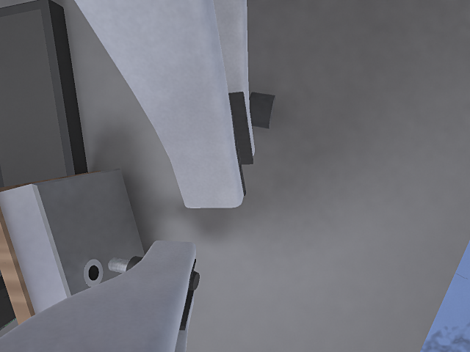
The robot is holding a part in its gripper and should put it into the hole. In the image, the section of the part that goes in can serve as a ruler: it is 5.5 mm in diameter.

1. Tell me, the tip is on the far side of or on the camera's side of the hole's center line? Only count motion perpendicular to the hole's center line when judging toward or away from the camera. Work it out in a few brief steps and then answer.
Tip at x=111, y=263, hole at x=93, y=272
Gap along the axis ≈ 3.5 mm
Pushed straight in, it lands at x=104, y=264
Its miss has a component of 11.1 px away from the camera
Scale that way ≈ 1.67 px/mm
Offset = 11.1 / 1.67 = 6.6 mm
Answer: far side
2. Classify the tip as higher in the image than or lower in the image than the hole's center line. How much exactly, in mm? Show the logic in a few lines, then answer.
Tip at x=111, y=263, hole at x=93, y=272
Gap along the axis ≈ 3.5 mm
Pushed straight in, it lands at x=104, y=264
Its miss has a component of 6.1 px up in the image
Scale that way ≈ 2.41 px/mm
Offset = 6.1 / 2.41 = 2.5 mm
Answer: 2.5 mm higher
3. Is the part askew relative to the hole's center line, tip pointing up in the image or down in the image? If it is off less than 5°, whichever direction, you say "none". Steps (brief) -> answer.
Tip at x=111, y=263
30 mm back along its center line: x=173, y=276
If it were straight, that would be at x=173, y=252
The difference has a component of 23.9 px down in the image
At about 2.5 px/mm, that's 23.9 / 2.5 = 9.6 mm
Its tail end leans asin(9.6 / 30) = 19° that way, so its tip points up in the image
Answer: up
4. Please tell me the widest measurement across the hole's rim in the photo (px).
15
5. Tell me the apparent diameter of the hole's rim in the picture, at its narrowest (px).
11
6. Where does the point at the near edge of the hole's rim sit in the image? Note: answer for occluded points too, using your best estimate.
x=88, y=273
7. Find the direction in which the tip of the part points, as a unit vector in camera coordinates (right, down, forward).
[-0.96, -0.10, 0.25]
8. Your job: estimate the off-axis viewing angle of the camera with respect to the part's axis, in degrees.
55
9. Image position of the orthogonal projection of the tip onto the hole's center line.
x=100, y=271
